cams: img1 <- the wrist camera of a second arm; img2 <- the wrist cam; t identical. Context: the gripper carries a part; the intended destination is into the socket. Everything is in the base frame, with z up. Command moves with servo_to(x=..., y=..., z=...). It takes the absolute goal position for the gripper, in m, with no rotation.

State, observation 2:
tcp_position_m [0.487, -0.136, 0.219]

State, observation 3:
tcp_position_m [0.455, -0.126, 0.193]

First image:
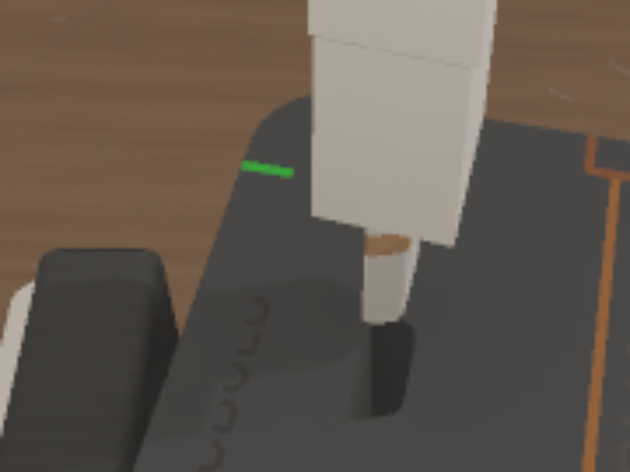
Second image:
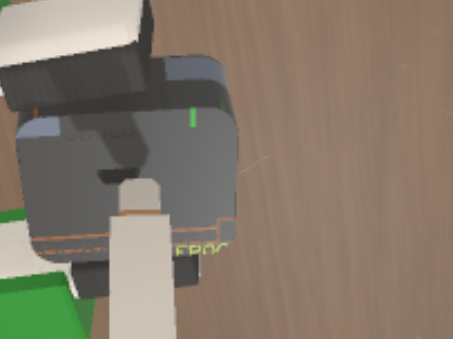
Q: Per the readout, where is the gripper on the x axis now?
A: 0.455 m

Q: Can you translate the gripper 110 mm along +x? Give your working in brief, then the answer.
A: Now at [0.455, -0.126, 0.193]
Move by [0.110, 0.000, 0.000]
x: 0.455 + 0.110 = 0.565
y: -0.126 + 0.000 = -0.126
z: 0.193 + 0.000 = 0.193
Final answer: servo_to(x=0.565, y=-0.126, z=0.193)

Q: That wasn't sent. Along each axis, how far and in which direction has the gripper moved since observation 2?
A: [-0.032, 0.010, -0.026]
